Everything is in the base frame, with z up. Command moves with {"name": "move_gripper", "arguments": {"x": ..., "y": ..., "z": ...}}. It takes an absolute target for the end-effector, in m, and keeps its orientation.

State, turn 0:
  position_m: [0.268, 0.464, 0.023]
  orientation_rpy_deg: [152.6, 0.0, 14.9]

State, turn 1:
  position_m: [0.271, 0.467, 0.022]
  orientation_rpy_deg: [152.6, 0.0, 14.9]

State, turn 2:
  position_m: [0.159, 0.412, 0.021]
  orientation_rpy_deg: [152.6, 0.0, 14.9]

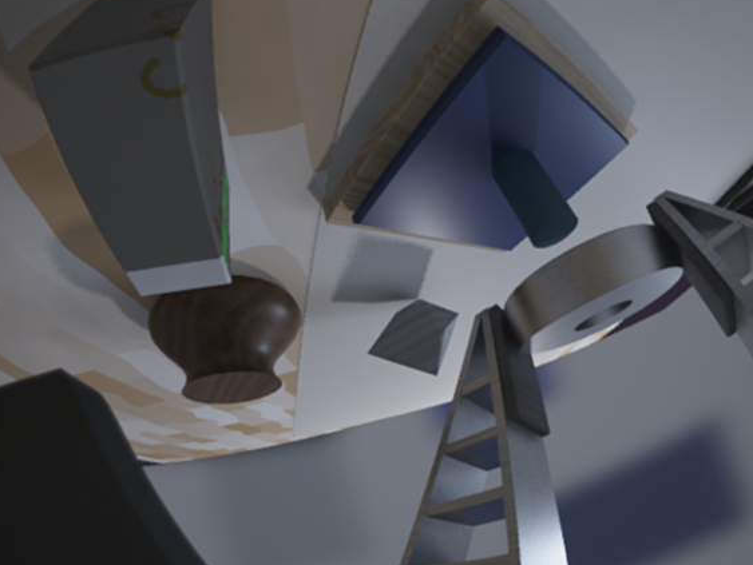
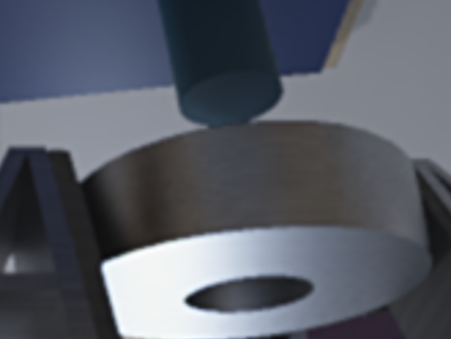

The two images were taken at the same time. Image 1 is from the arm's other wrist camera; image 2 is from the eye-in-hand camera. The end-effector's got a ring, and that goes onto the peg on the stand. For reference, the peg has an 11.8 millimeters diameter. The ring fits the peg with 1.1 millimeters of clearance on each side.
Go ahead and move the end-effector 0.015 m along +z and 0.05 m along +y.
{"name": "move_gripper", "arguments": {"x": 0.159, "y": 0.462, "z": 0.036}}

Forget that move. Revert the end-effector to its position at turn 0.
{"name": "move_gripper", "arguments": {"x": 0.268, "y": 0.464, "z": 0.023}}

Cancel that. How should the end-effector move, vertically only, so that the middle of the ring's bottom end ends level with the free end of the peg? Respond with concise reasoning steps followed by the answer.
Now at [0.159, 0.412, 0.021]
Move by [0.000, 0.000, -0.011]
x: 0.159 + 0.000 = 0.159
y: 0.412 + 0.000 = 0.412
z: 0.021 - 0.011 = 0.010
So: {"name": "move_gripper", "arguments": {"x": 0.159, "y": 0.412, "z": 0.010}}
